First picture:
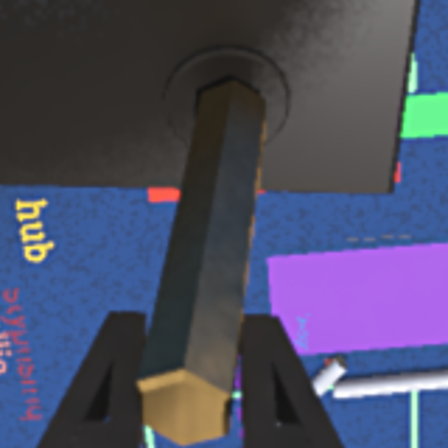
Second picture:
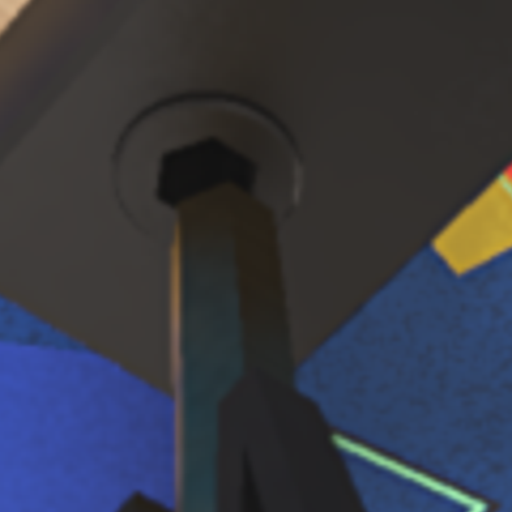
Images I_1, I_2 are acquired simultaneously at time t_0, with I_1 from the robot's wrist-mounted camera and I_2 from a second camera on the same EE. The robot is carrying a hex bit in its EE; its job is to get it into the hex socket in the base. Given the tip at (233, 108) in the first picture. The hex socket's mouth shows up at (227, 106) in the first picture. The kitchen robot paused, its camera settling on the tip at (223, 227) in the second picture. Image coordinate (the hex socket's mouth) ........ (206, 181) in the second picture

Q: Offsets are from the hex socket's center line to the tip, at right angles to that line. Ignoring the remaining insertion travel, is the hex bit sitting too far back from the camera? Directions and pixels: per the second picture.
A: Yes.

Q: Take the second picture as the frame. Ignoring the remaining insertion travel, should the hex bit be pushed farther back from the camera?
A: No.

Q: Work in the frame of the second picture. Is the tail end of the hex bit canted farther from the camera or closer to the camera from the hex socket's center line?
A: closer

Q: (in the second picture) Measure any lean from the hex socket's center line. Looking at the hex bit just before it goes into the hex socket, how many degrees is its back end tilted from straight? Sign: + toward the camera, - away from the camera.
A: +9°

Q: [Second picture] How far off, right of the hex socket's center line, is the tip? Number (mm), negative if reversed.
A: 1

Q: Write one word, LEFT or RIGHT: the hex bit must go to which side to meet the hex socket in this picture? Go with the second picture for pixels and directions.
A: LEFT

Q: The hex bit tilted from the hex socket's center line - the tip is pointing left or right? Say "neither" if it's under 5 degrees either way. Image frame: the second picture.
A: neither

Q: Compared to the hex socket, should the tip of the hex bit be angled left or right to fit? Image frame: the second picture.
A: Right.

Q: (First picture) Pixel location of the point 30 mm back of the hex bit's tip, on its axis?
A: (191, 361)

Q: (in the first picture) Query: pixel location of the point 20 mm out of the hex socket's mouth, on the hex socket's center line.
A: (238, 242)

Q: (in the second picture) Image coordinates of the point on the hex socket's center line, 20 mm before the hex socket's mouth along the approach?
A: (197, 406)

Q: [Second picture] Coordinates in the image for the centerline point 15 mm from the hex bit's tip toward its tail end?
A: (232, 366)

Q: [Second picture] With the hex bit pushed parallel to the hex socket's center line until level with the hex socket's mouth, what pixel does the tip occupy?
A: (223, 198)

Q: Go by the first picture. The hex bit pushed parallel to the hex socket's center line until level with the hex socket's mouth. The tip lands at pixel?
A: (232, 91)

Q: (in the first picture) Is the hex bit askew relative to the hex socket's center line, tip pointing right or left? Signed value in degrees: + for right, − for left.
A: 10

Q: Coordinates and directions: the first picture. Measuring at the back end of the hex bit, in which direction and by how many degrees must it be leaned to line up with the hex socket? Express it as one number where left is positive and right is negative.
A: -10°
